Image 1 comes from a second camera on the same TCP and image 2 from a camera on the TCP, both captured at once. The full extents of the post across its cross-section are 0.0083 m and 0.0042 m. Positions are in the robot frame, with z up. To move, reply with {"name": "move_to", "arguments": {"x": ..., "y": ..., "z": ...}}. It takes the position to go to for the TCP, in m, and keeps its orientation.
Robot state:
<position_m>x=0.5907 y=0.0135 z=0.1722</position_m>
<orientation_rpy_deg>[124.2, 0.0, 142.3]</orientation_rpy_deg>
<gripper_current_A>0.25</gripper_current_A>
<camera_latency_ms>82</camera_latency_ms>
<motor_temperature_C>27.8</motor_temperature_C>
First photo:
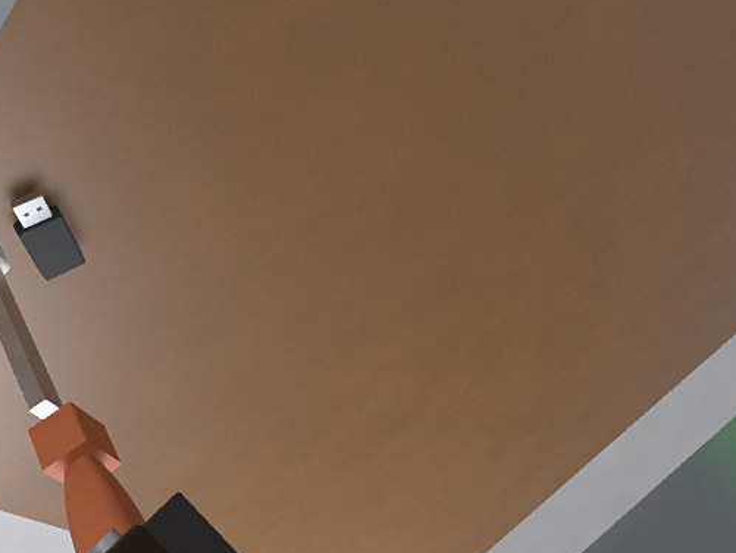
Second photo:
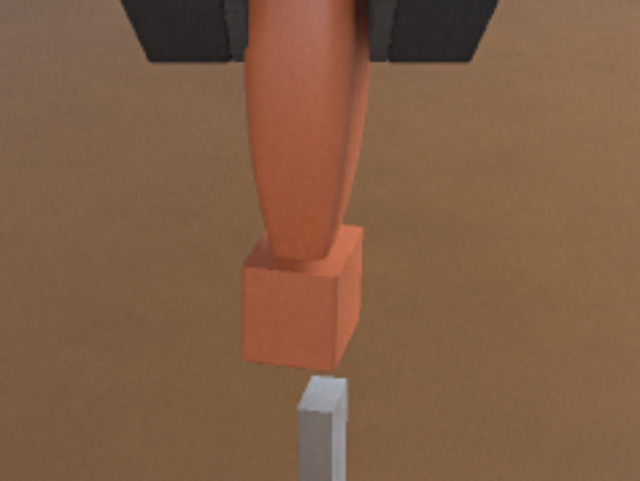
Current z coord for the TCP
0.1722
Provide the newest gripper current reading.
0.25 A
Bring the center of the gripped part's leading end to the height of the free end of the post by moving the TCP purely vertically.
{"name": "move_to", "arguments": {"x": 0.5907, "y": 0.0135, "z": 0.1655}}
